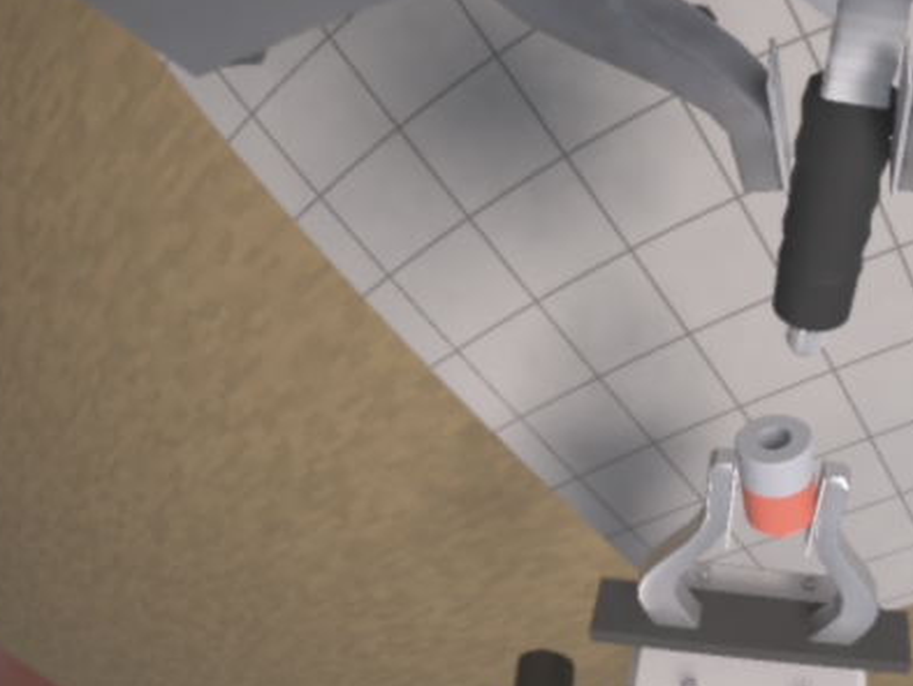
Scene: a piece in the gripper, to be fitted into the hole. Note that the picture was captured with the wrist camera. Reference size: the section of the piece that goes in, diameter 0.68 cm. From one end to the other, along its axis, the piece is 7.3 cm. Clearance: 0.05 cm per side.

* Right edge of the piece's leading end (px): (817, 348)

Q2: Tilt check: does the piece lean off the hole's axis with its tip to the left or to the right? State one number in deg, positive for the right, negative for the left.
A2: -9
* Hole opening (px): (773, 438)

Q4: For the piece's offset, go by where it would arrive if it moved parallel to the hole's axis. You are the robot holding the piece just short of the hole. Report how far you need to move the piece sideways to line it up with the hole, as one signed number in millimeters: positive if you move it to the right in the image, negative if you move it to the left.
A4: -7 mm

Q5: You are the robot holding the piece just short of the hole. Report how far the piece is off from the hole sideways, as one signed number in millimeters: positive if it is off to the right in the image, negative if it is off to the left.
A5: +7 mm
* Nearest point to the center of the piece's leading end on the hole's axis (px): (762, 299)

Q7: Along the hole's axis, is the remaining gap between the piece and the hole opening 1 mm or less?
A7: No
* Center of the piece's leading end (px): (804, 347)
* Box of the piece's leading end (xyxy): [790, 338, 817, 357]

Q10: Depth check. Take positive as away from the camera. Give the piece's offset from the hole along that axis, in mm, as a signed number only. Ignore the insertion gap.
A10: -17

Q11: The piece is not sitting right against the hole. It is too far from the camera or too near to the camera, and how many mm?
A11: Too near to the camera, by 17 mm.

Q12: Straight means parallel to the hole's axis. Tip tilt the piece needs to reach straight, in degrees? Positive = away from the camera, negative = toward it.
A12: -7°

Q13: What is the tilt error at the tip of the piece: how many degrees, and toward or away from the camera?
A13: 7° away from the camera
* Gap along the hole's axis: 36 mm
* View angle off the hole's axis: 49°
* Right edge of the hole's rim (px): (791, 436)
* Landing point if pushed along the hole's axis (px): (810, 491)
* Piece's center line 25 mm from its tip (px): (826, 225)
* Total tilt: 11°
